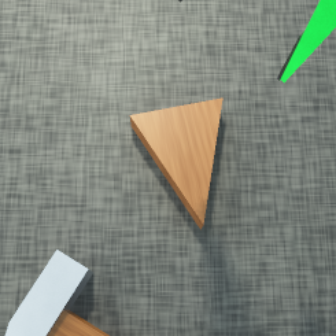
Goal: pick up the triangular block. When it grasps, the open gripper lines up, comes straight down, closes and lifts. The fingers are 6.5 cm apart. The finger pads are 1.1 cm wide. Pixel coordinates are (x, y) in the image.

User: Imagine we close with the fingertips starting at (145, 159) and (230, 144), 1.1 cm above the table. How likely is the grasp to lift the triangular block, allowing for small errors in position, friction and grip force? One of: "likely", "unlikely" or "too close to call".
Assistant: likely
